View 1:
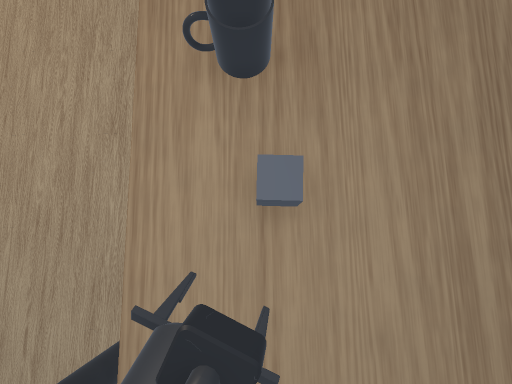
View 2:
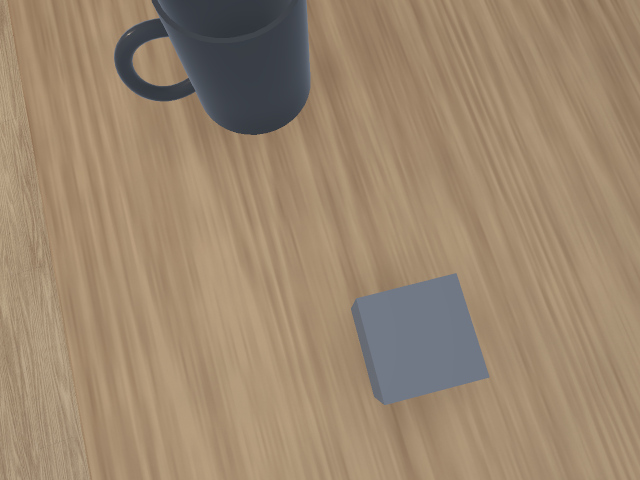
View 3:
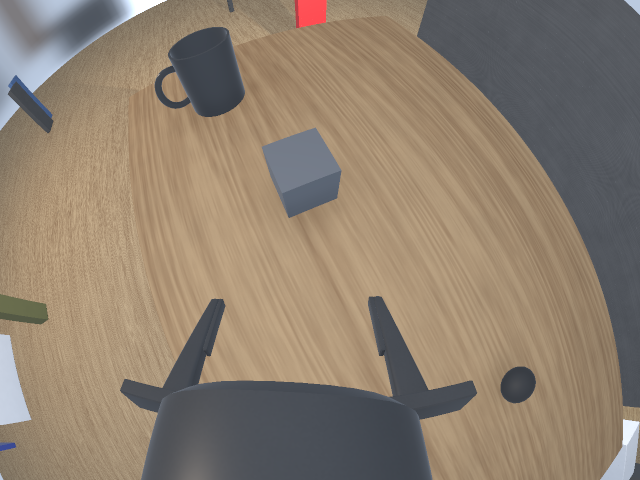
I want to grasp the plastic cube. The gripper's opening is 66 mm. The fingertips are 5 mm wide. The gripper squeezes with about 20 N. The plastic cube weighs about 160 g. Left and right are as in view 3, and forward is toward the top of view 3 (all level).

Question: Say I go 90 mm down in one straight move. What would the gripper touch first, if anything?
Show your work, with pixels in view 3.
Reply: Path of the gripper's tip: [294, 302] to [304, 309]
Height above the table: 135 mm to 44 mm
Nothing is in the way.
Answer: Nothing
